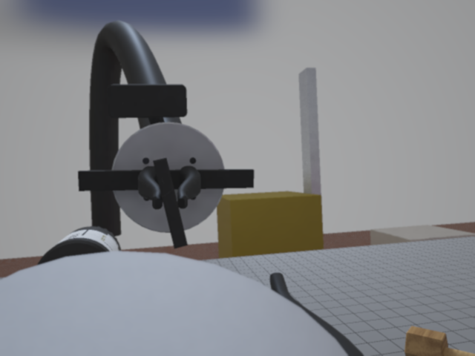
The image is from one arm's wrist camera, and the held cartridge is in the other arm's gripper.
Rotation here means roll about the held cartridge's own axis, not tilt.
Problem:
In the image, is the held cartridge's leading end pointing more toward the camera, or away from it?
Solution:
Toward
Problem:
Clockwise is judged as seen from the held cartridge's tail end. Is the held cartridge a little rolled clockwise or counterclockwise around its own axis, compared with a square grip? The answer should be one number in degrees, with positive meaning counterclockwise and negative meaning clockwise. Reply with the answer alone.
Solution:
-13
